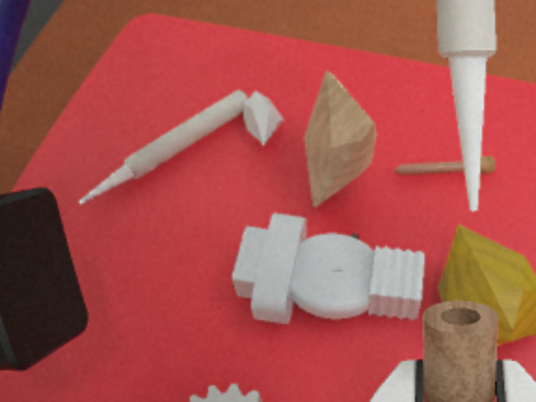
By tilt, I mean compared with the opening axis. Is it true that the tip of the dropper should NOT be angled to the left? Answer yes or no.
no
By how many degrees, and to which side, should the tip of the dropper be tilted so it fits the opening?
4° to the left
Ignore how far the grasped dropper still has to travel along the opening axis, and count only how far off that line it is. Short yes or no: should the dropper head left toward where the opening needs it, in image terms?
Yes
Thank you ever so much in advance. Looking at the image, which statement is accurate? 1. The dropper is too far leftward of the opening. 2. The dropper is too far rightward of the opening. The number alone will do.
2
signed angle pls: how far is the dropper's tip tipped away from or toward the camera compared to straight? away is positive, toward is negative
-5°
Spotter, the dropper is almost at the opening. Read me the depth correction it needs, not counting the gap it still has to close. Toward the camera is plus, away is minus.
-1.6 mm
